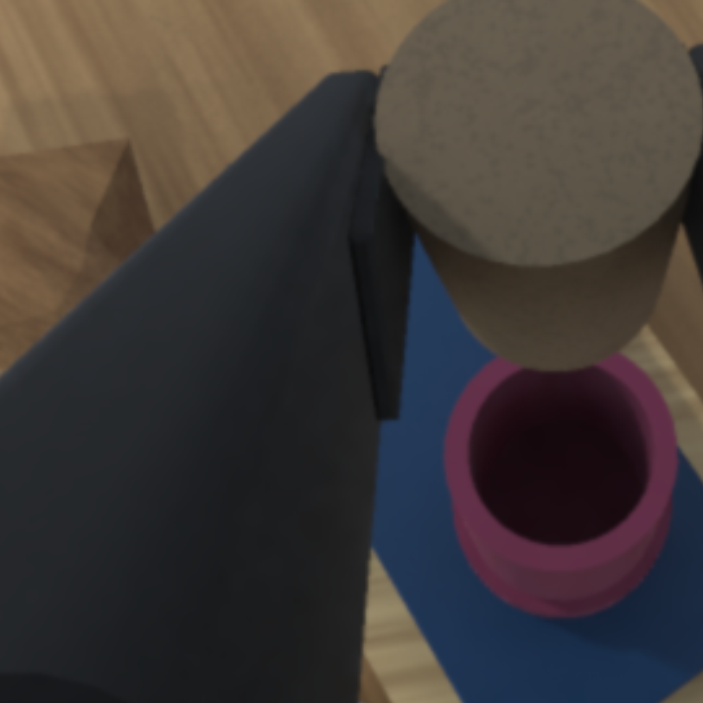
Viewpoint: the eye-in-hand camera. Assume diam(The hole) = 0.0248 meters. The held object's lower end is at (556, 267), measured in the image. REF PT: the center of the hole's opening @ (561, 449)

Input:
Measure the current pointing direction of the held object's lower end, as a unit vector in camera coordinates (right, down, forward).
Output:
[0.00, 0.41, 0.91]
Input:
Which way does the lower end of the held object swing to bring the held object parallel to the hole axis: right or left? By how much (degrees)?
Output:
Left, 2°
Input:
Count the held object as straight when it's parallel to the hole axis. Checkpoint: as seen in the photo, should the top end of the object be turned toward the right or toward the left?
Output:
right
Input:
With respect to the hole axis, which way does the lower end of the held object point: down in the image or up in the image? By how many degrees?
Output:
0°
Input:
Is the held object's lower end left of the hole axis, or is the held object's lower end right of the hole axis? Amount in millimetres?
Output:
Left, 0.5 mm
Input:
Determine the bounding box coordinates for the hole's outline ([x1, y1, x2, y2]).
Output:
[468, 359, 654, 545]
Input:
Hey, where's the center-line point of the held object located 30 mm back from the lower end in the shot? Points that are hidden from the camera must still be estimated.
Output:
(543, 143)
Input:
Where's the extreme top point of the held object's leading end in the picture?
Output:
(558, 170)
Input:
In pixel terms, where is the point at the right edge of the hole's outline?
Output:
(654, 450)
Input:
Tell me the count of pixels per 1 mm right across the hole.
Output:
7.5
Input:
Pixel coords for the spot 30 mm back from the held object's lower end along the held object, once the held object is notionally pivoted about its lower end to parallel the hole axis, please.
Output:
(553, 142)
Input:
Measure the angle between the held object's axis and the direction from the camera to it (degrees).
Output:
20°
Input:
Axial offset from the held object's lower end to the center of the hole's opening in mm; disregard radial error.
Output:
Can't tell exactly from nearly end-on: probably 31 to 49 mm. A side view would help.
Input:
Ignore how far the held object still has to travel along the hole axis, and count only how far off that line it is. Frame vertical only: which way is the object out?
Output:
Toward the top
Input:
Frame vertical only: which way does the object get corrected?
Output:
Toward the bottom
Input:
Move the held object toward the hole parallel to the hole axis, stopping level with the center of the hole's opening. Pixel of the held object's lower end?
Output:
(559, 373)
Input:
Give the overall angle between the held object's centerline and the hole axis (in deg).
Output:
2°
